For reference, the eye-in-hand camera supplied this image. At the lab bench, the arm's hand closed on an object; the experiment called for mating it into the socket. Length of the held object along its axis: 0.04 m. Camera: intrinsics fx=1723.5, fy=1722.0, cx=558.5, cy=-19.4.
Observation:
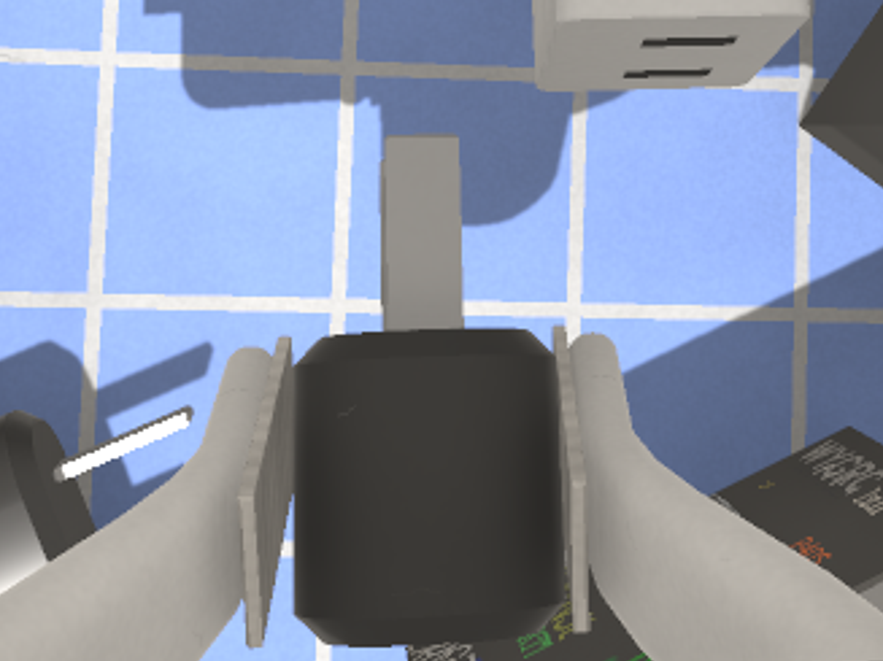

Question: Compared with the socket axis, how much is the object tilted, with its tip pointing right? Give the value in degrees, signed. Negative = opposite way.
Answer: 0
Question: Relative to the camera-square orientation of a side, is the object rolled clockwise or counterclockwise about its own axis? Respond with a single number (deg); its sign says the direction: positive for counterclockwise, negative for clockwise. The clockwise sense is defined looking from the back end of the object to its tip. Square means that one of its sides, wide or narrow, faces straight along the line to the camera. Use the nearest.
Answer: -3
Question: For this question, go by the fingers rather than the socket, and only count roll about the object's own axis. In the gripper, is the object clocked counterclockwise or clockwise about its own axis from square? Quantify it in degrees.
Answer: Clockwise, 5°
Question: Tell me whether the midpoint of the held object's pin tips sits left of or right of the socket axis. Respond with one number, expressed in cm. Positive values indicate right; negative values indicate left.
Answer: -2.31
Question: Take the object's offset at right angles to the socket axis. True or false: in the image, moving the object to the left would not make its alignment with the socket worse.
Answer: False
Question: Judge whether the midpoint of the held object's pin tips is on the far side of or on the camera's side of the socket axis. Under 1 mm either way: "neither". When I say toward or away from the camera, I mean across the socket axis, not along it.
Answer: Far side
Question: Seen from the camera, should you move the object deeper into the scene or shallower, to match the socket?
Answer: Shallower
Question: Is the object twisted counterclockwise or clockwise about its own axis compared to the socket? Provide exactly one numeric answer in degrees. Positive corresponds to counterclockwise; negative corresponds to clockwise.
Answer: -3
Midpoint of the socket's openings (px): (677, 58)
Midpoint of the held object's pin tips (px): (417, 147)
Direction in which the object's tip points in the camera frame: [-0.04, -0.97, 0.26]
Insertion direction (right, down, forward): [-0.04, -0.97, 0.26]
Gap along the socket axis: 0.57 cm
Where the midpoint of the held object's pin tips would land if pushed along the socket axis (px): (416, 84)
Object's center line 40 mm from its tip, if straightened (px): (427, 623)
